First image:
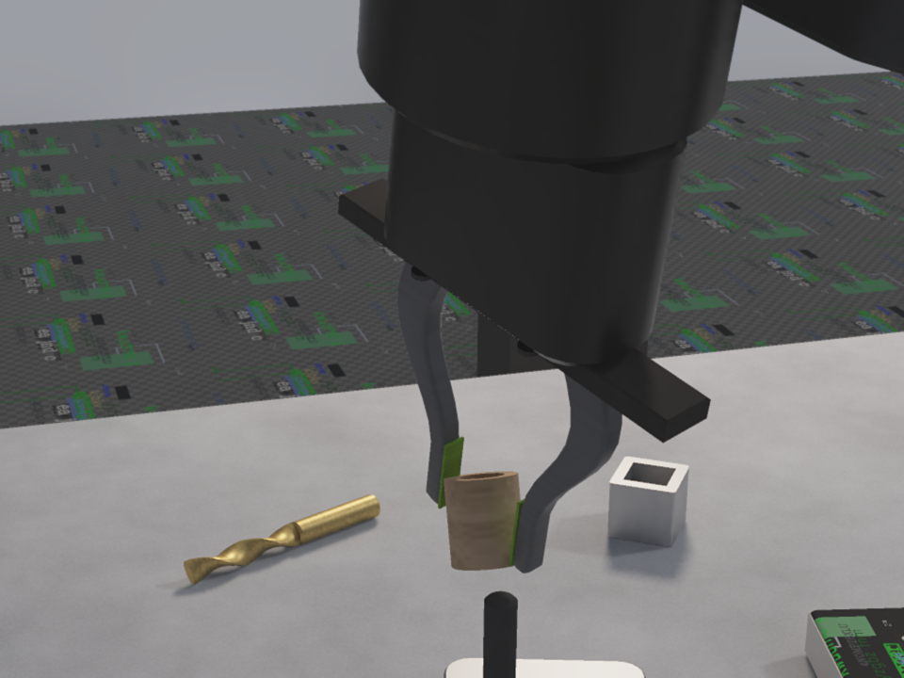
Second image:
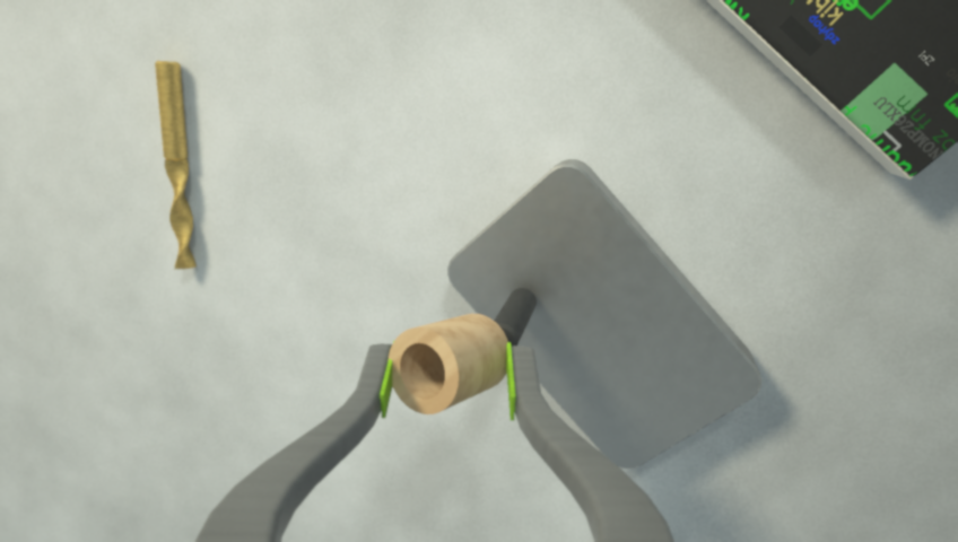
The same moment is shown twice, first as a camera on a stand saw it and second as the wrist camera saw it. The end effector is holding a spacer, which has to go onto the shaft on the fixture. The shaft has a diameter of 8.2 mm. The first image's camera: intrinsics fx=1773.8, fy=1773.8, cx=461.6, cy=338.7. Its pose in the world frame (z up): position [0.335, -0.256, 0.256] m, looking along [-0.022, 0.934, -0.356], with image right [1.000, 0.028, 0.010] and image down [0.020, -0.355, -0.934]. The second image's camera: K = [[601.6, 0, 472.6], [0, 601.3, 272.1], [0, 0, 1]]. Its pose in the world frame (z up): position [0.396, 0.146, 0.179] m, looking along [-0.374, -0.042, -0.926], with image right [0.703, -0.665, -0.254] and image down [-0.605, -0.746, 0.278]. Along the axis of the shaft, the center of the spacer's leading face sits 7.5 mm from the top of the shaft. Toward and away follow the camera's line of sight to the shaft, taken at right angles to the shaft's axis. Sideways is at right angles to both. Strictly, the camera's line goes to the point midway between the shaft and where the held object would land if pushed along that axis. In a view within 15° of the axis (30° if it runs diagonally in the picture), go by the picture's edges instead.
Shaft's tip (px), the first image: [500, 597]
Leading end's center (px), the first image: [488, 564]
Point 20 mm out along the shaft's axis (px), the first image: [502, 523]
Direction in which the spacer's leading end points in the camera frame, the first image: [0.09, 1.00, 0.02]
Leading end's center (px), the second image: [477, 351]
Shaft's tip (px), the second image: [501, 340]
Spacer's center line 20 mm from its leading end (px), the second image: [426, 369]
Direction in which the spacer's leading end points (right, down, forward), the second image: [0.53, -0.08, 0.84]
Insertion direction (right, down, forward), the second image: [0.25, -0.28, 0.93]
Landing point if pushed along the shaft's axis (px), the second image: [484, 339]
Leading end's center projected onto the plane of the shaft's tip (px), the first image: [488, 591]

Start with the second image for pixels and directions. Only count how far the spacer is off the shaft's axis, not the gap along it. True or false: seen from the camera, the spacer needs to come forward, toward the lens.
True

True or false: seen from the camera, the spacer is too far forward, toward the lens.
False

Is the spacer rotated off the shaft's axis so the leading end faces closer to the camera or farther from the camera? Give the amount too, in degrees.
Farther, 1°

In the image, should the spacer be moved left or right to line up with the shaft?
Right

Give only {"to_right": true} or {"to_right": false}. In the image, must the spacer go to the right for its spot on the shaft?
{"to_right": true}

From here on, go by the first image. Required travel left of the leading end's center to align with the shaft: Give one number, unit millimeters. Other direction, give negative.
-3.1

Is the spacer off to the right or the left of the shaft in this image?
The left
